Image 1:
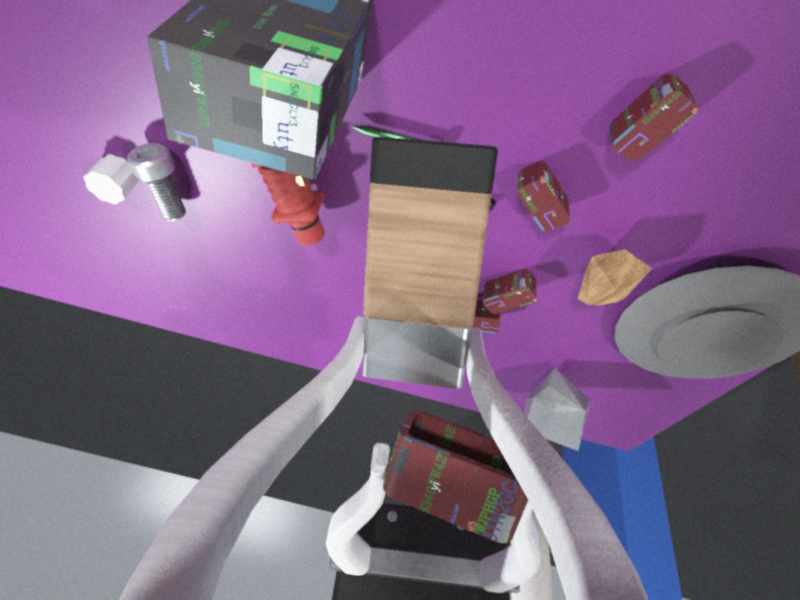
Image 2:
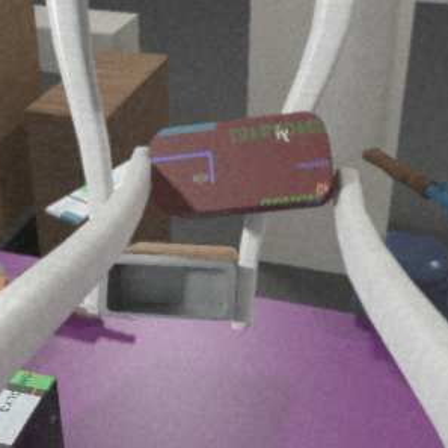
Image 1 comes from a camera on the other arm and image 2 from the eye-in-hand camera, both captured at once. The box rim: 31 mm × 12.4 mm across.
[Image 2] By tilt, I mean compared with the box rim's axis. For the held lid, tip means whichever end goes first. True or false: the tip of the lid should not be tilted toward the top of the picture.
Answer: False
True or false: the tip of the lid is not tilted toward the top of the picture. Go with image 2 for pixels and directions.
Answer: True
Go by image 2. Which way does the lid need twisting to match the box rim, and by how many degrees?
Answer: Clockwise, 8°
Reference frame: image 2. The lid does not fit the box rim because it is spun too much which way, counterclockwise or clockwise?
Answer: counterclockwise
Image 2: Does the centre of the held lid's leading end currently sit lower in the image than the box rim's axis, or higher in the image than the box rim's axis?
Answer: higher
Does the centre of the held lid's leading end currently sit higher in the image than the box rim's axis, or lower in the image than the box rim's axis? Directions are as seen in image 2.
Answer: higher
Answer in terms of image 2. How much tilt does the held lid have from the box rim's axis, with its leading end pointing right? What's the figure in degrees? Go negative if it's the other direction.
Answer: +10
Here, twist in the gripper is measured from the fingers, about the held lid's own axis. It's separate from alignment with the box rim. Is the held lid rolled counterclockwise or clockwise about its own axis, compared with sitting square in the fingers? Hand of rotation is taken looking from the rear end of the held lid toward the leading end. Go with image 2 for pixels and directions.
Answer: counterclockwise
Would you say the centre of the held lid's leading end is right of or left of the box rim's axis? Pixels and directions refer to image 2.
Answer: right
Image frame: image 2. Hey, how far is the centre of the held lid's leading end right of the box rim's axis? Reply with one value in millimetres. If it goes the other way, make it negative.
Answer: +19.0
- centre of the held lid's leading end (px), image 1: [468, 444]
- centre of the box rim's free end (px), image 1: [413, 373]
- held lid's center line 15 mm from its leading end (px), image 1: [452, 490]
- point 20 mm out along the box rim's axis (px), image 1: [407, 427]
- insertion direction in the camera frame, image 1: [0.08, -0.94, -0.34]
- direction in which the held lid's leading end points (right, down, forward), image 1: [0.26, -0.93, -0.27]
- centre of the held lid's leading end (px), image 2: [251, 174]
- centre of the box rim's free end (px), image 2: [167, 290]
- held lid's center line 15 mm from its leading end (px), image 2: [239, 164]
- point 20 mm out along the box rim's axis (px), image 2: [157, 302]
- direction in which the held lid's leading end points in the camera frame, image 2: [0.20, 0.19, 0.96]
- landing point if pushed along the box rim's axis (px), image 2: [250, 174]
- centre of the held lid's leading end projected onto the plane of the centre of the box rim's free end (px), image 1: [470, 430]
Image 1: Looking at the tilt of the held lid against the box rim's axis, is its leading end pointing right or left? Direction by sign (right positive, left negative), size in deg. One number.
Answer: +10
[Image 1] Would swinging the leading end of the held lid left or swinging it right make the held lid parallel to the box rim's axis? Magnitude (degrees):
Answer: left, 10°
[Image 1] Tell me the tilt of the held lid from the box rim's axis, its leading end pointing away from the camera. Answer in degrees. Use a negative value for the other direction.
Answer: +5
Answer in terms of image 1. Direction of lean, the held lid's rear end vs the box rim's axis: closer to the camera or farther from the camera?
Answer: closer
